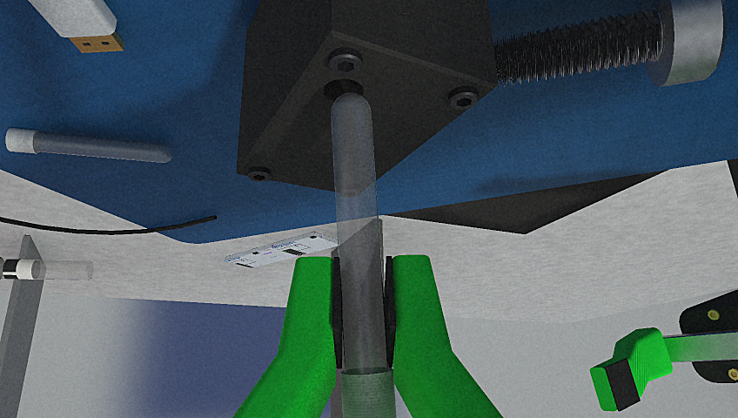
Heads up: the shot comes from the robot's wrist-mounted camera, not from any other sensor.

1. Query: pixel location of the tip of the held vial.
(349, 94)
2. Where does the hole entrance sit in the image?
(343, 91)
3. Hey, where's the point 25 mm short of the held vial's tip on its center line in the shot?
(357, 212)
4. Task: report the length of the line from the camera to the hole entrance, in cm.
11.8 cm
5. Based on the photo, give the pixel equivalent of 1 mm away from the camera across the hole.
2.6
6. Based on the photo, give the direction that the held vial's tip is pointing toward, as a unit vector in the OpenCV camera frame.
[-0.06, -0.98, 0.16]
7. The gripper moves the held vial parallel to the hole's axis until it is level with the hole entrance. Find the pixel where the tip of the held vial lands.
(349, 78)
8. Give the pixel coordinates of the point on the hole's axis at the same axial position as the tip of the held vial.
(343, 107)
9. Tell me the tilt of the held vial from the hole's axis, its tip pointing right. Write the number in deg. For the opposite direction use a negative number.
-2.8
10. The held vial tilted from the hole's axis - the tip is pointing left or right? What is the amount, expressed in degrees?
2.8° left
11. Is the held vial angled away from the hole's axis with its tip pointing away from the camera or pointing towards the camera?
towards
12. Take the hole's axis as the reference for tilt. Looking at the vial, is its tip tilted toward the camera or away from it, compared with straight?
toward
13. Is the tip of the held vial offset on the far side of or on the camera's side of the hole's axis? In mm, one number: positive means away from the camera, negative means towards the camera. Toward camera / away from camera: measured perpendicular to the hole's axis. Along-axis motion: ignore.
-4.8
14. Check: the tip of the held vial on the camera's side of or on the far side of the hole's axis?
camera's side
